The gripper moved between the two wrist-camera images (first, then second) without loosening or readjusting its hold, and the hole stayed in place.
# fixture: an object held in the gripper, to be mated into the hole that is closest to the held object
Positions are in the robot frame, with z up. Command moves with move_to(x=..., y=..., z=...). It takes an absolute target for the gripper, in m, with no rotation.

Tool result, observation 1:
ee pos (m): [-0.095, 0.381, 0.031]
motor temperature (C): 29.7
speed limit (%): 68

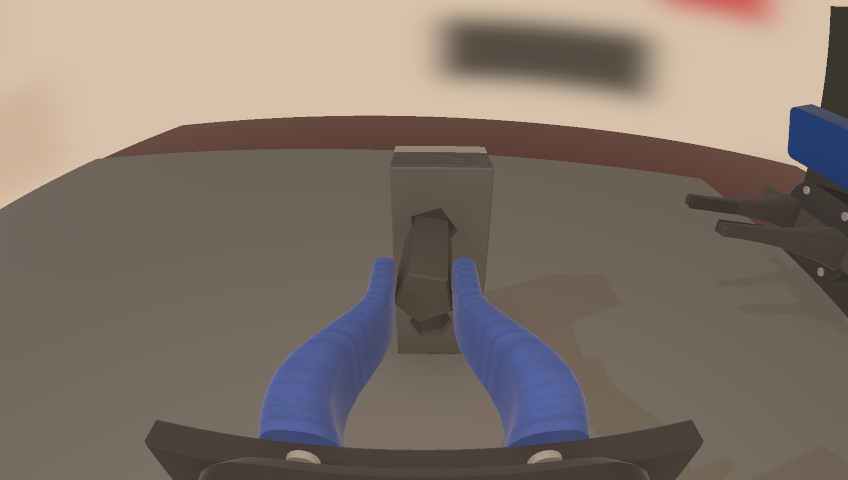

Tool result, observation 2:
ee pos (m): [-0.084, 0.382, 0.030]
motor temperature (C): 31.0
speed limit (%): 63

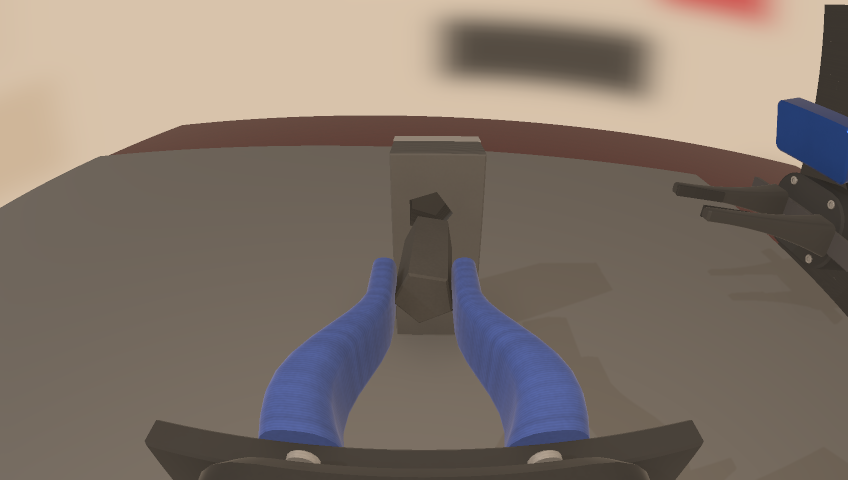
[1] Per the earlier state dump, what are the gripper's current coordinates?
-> [-0.084, 0.382, 0.030]
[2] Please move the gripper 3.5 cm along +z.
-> move_to(x=-0.084, y=0.382, z=0.065)
